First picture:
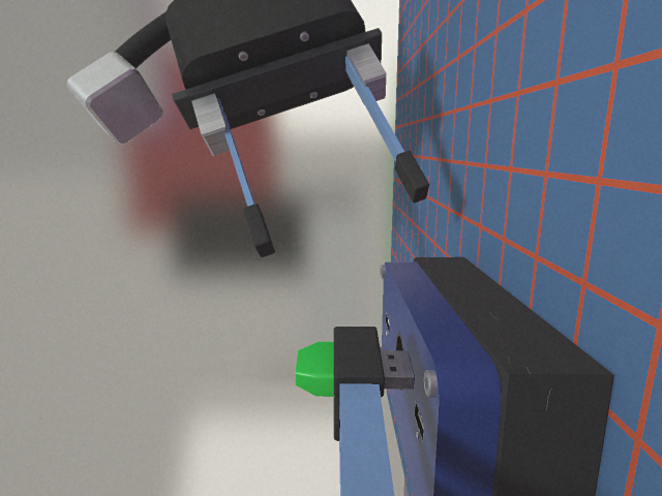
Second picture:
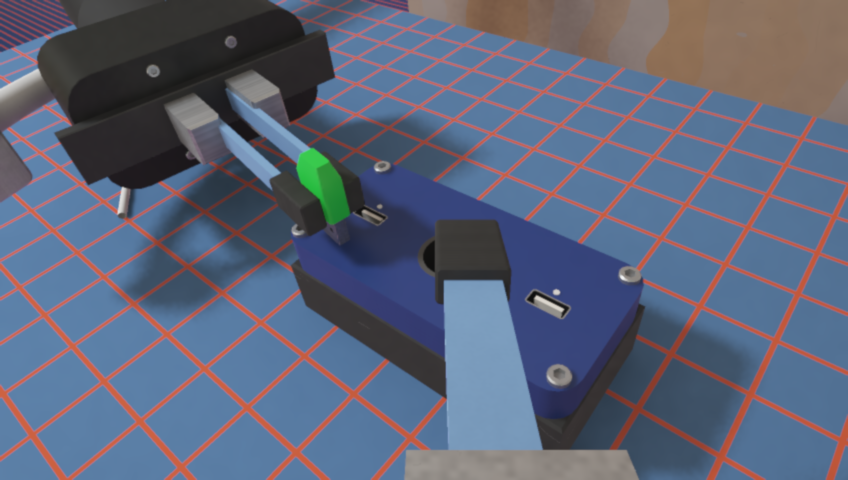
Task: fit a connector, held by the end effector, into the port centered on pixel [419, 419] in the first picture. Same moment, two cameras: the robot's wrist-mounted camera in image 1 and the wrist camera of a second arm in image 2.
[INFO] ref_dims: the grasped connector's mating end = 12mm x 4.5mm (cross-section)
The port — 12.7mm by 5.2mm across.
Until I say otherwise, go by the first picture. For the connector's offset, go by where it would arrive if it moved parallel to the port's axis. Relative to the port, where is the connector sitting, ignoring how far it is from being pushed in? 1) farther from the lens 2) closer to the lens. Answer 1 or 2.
2
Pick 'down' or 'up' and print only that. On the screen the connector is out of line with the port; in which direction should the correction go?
down
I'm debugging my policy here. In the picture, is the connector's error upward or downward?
Upward
